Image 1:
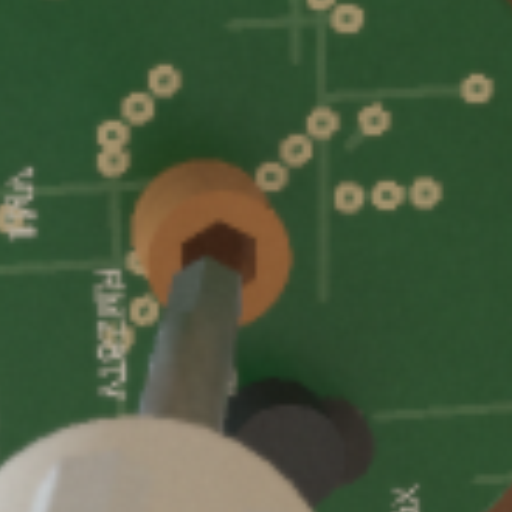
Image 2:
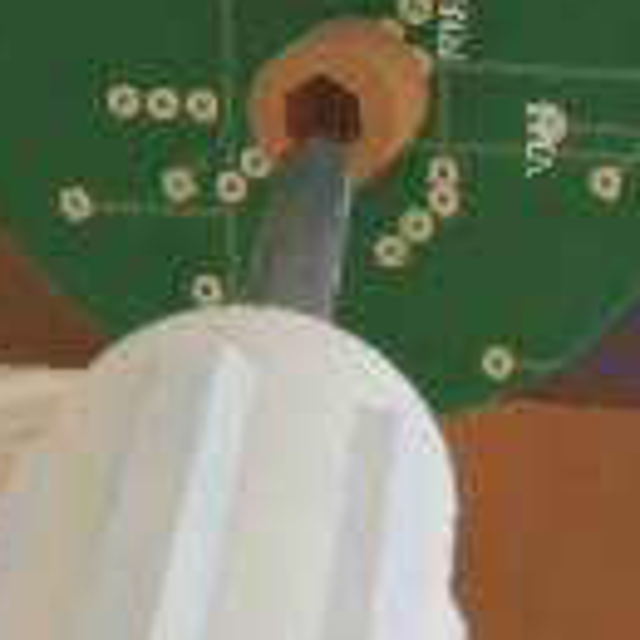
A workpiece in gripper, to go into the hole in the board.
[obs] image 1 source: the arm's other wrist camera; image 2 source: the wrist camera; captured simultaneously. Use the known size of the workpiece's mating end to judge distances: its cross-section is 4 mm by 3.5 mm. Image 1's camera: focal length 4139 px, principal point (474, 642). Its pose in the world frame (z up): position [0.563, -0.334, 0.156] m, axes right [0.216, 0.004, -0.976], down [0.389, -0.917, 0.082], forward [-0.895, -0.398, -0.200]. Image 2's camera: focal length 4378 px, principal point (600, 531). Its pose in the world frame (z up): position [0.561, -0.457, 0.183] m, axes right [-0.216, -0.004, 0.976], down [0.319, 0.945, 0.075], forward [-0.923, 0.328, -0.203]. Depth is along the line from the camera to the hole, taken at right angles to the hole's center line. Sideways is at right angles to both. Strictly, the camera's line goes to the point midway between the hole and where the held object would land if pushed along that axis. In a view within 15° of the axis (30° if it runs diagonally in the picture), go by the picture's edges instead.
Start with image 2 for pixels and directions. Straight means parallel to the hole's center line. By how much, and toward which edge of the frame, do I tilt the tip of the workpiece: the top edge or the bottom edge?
2° toward the bottom edge
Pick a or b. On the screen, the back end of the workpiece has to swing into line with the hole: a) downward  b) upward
b
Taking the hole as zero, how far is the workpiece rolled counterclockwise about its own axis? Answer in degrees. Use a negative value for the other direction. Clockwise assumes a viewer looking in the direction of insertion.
0
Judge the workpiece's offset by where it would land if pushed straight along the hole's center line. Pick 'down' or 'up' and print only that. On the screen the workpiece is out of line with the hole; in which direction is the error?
down
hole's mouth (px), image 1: (219, 261)
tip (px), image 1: (207, 292)
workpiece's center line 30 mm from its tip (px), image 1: (167, 481)
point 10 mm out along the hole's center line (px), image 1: (250, 320)
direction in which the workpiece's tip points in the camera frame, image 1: [0.00, -0.36, 0.93]
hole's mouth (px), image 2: (322, 116)
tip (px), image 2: (316, 171)
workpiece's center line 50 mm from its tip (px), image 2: (237, 544)
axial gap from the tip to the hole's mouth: 7.5 mm
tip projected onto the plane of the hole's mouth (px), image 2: (357, 135)
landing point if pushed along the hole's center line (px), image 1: (185, 247)
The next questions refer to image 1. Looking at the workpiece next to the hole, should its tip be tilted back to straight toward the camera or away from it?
Its tip should be tilted back toward the camera.
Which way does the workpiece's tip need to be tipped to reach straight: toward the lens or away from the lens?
Toward the lens, by 7°.
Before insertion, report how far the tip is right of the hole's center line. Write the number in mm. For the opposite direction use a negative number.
-1.3
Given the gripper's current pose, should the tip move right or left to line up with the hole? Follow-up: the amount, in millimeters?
right, 1.3 mm
